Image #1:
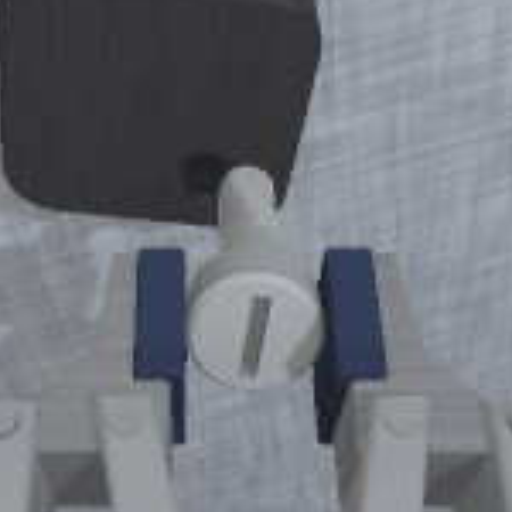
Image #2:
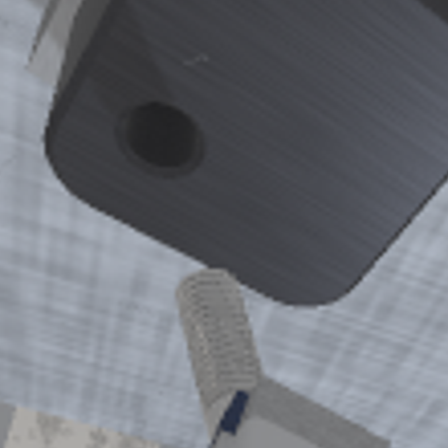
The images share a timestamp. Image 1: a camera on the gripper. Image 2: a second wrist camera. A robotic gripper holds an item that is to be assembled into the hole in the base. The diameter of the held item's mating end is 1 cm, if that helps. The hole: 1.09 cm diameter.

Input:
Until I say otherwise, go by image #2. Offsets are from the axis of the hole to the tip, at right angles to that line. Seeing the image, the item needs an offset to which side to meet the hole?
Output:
The left
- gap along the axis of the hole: 20.0 mm

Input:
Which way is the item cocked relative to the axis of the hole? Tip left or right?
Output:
left
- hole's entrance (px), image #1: (203, 176)

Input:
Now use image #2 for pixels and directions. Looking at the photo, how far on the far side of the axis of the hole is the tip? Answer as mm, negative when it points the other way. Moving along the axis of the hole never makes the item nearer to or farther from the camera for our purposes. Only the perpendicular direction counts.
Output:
10.4

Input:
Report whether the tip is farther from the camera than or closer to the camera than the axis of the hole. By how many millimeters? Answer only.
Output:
10.4 mm farther
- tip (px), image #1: (246, 190)
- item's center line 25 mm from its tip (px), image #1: (249, 251)
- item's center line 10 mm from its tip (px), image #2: (220, 339)
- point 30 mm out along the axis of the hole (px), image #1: (202, 272)
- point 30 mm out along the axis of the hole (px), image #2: (143, 266)
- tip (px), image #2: (208, 290)
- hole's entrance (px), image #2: (160, 140)
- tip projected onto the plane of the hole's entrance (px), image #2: (214, 210)
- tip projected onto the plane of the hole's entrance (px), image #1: (243, 129)

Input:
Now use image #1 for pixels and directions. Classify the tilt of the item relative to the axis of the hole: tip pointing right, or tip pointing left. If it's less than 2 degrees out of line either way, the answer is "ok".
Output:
ok

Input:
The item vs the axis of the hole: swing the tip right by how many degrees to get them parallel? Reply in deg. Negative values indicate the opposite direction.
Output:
0
